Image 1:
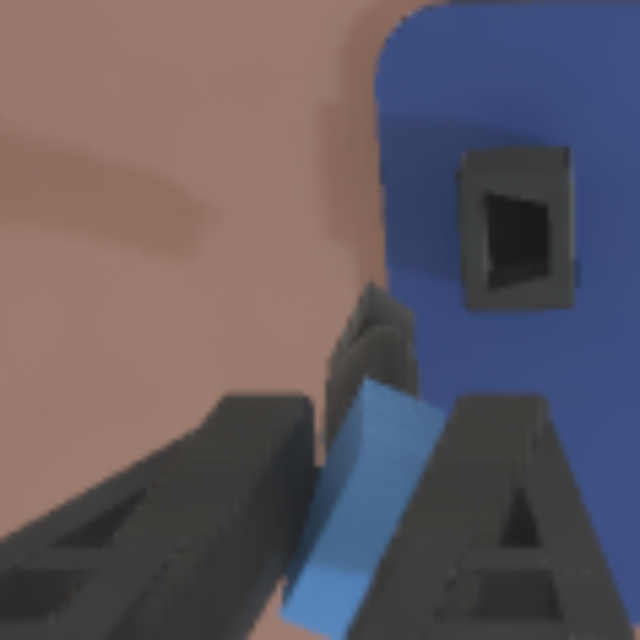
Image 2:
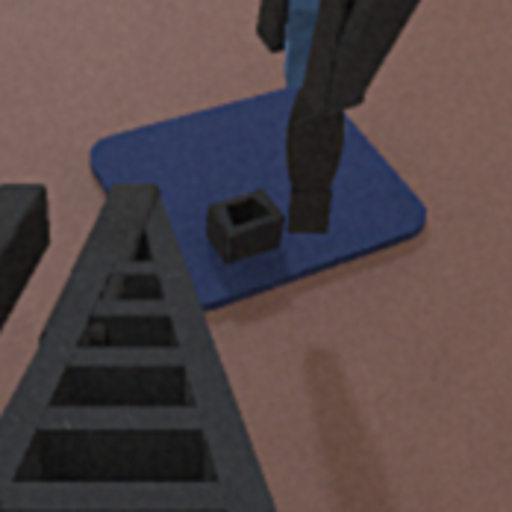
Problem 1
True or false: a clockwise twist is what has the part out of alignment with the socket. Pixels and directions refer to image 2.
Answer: True

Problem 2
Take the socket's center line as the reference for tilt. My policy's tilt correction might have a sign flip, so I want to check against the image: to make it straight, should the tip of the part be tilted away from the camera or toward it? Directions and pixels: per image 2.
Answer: The tip should be tilted away from the camera.

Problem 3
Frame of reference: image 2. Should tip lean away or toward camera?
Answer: away

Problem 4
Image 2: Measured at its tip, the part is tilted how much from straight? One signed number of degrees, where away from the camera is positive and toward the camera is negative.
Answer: -4.3°

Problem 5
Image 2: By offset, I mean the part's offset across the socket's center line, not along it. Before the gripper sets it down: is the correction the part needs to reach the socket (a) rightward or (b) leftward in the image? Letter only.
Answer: b

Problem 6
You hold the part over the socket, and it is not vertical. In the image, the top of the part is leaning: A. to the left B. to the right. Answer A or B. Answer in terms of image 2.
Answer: A

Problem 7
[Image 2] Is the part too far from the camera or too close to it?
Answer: Too close to the camera, by 6 mm.

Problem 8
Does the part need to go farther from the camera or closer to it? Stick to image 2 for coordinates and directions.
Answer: Farther from the camera, by 6 mm.
